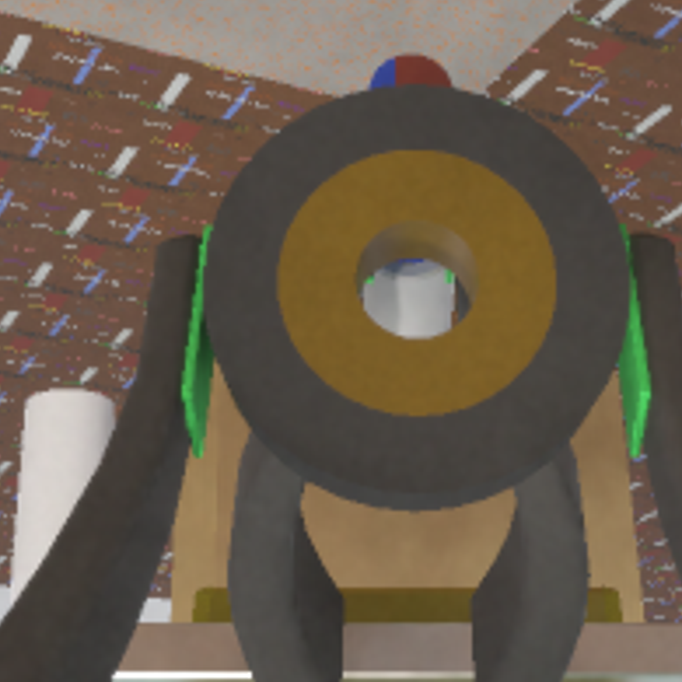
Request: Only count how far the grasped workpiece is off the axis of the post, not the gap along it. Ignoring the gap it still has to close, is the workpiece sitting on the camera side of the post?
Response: Yes

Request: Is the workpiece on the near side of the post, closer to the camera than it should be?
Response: Yes

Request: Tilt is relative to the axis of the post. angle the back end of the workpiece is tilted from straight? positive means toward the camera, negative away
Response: +2°

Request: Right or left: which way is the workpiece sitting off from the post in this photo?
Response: right

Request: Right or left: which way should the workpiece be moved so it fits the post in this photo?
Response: left

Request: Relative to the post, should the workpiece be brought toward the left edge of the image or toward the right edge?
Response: It should be brought toward the left edge.
